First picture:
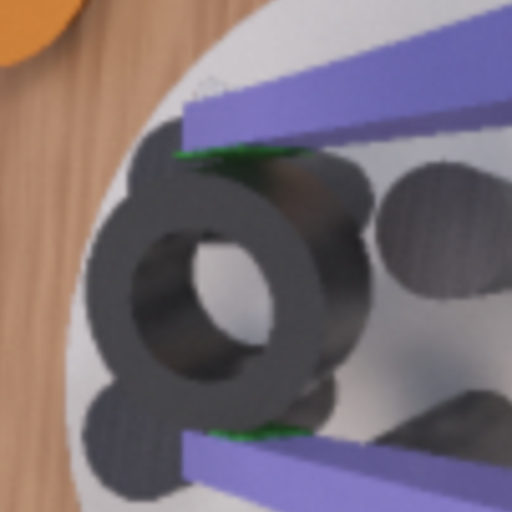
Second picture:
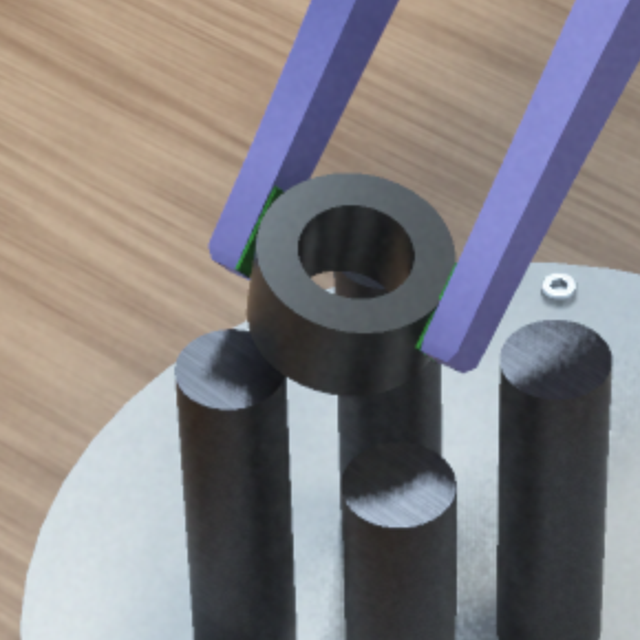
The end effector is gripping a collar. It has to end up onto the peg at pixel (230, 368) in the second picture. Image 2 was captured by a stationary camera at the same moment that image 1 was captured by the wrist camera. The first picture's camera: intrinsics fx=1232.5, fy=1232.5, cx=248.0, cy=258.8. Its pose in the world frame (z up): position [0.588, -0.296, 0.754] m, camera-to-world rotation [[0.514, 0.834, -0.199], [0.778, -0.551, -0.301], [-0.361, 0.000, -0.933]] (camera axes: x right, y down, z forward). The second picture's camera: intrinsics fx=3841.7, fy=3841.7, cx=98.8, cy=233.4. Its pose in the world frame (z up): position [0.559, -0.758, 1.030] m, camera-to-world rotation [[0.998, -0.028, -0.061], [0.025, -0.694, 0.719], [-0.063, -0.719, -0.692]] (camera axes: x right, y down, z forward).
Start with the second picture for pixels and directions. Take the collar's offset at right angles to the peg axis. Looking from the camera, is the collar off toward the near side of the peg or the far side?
Far side
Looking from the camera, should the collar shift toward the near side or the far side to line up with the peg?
Near side
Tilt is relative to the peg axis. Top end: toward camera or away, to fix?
away
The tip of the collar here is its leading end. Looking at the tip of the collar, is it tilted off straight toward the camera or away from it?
Away
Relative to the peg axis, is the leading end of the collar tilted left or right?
left
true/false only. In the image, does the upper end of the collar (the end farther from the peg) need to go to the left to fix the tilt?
true
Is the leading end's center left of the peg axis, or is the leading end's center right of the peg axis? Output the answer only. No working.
right
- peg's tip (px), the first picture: (184, 181)
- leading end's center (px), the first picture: (258, 276)
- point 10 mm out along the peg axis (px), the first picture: (152, 176)
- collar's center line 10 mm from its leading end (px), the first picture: (224, 293)
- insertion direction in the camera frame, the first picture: [0.36, 0.00, 0.93]
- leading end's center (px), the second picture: (343, 317)
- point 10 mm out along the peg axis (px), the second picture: (227, 323)
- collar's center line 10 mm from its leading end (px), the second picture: (351, 278)
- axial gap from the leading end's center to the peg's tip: 6.7 mm
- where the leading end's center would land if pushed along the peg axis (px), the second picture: (344, 347)
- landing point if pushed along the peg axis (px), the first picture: (276, 276)
